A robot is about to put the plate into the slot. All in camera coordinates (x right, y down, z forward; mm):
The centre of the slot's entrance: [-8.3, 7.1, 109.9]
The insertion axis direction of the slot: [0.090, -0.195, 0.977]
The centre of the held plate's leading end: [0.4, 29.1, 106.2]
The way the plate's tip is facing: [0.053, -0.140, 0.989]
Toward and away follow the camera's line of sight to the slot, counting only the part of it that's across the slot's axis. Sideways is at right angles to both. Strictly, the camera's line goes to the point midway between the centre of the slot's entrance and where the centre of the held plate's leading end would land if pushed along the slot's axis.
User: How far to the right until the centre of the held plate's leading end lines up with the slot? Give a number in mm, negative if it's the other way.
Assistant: -15.5
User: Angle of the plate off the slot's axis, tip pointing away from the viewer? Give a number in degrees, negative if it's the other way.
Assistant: 3.7
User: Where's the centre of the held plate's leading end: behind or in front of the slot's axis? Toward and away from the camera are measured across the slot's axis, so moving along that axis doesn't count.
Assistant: behind
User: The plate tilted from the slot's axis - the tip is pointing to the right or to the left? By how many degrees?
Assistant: left, 1.0°
